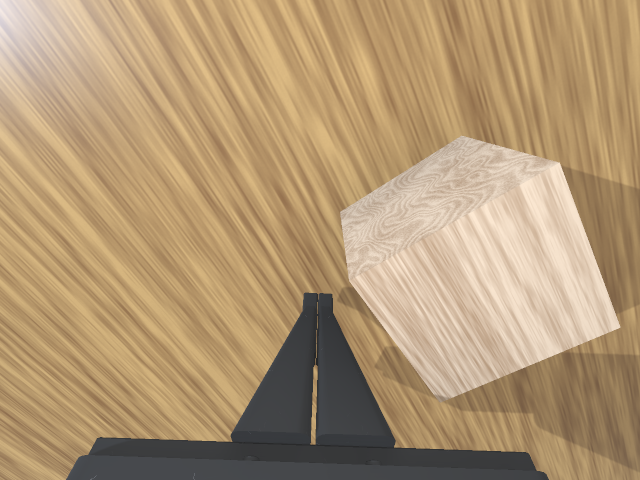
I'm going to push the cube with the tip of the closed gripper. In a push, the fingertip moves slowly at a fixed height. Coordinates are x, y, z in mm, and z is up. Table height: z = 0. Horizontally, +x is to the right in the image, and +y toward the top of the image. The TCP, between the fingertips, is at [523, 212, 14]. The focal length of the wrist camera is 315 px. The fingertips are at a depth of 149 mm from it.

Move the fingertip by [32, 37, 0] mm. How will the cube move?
It slides, and turns clockwise by about 15° (seen from above).

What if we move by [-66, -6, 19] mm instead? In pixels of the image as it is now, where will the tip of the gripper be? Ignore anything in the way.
[163, 336]

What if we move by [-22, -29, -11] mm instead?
[277, 333]

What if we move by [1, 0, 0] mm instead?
[321, 300]

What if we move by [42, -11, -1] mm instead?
[403, 318]

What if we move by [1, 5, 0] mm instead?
[321, 290]

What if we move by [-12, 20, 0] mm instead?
[290, 262]
